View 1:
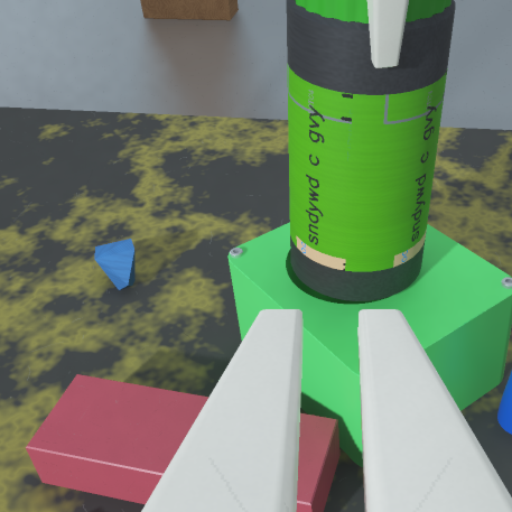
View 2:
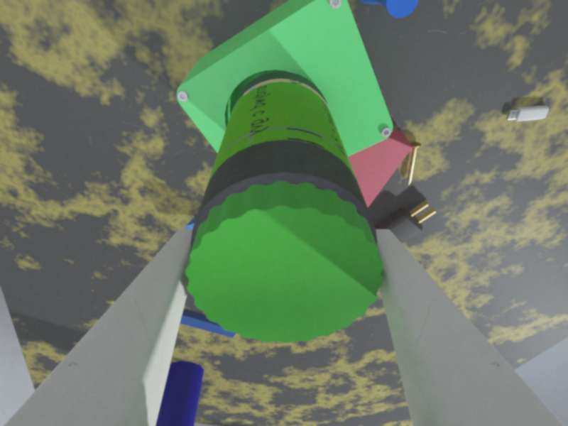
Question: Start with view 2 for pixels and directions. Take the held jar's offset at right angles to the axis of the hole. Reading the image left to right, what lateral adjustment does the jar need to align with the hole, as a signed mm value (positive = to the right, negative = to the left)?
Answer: -4 mm
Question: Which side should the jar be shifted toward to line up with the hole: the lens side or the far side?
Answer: the far side
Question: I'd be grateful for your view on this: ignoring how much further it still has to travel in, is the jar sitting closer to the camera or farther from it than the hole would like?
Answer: closer
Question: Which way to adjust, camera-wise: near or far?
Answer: Far.
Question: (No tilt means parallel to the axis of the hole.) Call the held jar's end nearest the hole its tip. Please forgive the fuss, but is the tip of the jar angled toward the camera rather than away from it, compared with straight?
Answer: No
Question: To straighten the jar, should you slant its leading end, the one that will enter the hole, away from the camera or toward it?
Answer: toward
